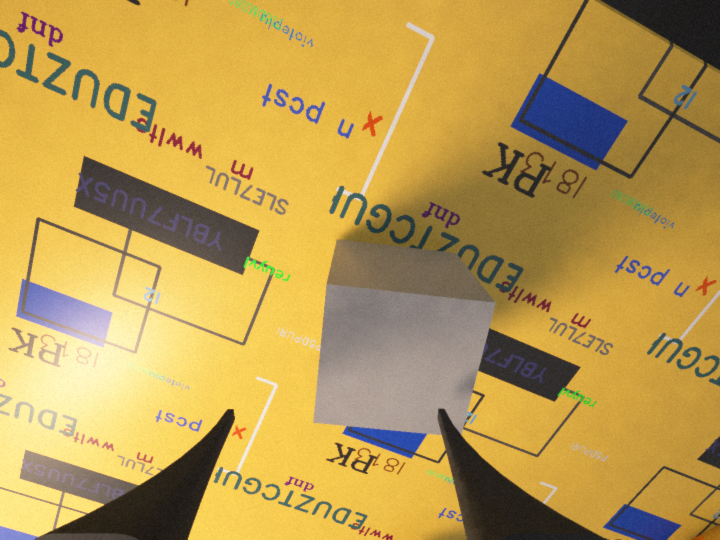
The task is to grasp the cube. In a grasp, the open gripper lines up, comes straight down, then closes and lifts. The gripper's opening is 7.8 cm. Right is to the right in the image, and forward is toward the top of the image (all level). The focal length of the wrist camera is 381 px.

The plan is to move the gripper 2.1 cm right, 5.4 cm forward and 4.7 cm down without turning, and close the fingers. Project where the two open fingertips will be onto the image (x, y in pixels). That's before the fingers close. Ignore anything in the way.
(301, 244) and (473, 244)

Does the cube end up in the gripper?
No

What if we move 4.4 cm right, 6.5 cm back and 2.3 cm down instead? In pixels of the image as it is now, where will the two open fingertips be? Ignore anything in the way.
(351, 487) and (508, 487)

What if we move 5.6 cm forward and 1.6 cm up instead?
(197, 297) and (460, 296)

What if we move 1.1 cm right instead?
(264, 414) and (467, 413)

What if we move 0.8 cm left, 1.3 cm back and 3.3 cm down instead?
(243, 388) and (406, 387)
